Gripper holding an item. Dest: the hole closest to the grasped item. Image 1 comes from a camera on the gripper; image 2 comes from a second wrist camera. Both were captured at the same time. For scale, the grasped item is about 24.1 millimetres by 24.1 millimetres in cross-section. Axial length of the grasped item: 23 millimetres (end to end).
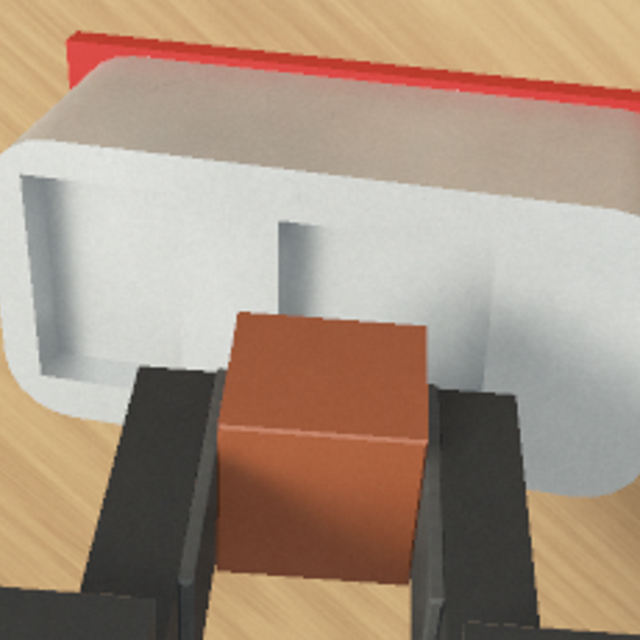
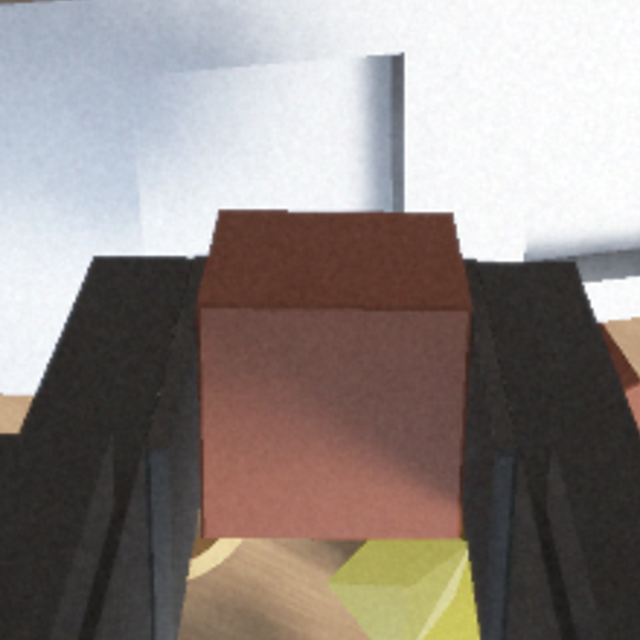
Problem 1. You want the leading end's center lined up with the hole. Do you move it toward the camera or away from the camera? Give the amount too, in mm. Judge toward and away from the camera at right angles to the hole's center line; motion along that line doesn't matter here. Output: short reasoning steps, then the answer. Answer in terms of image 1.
Image 1: leading end at [326, 390], hole at [381, 328]
Image 2: leading end at [334, 315], hole at [274, 189]
Let g be the gap along the axis, d the offset away from image 1's camera, and s the offset to the right in image 1
s ≈ -3.9 mm
In image 1 it looks 10.1 mm out along the axis: 0.55 g + 0.84 d + 0.02 s = 10.1
In image 2 it looks 14.6 mm out along the axis: 0.45 g - 0.77 d - 0.45 s = 14.6
Solving: g = 23.2 mm, d = -3.1 mm
Final answer: 3.1 mm away

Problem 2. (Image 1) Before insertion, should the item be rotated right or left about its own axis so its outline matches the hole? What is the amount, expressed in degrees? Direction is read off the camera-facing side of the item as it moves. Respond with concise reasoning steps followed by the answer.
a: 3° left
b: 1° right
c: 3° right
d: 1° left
Across its leading end, its midline runs from [236, 383] to [417, 396]
Matched to the hole, that would run from [236, 386] to [417, 393]
So it's rolled about 3° right
Final answer: a

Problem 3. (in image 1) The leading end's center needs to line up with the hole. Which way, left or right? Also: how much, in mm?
3.9 mm right

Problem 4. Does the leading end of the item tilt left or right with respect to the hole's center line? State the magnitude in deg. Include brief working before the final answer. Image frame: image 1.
Leading end at [326, 390]
20 mm back along its center line: [318, 495]
If it were straight, that would be at [288, 481]
The difference has a component of 33.1 px right
At about 8.32 px/mm, that's 33.1 / 8.32 = 4.0 mm
Its rear end leans asin(4.0 / 20) = 12° that way, so its leading end points left
Final answer: 12° left

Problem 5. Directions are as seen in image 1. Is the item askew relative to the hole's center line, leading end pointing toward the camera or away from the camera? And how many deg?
2° toward

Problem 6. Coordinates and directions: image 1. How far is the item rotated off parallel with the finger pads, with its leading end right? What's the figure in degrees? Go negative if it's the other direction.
0

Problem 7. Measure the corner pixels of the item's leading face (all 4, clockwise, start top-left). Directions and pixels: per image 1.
[238, 309], [426, 324], [408, 464], [234, 450]

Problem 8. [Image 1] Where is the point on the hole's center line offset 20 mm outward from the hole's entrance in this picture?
[352, 404]

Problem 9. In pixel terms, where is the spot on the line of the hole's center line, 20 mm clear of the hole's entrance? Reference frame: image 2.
[301, 269]

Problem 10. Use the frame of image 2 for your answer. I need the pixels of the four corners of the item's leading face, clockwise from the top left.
[218, 207], [453, 211], [444, 417], [221, 415]

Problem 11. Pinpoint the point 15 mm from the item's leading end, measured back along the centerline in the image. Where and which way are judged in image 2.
[333, 385]

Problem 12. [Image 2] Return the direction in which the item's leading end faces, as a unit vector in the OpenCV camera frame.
[-0.02, -0.33, 0.94]

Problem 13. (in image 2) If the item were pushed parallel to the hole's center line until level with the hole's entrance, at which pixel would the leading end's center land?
[299, 217]

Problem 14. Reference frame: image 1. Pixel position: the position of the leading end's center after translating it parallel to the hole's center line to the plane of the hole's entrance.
[363, 302]
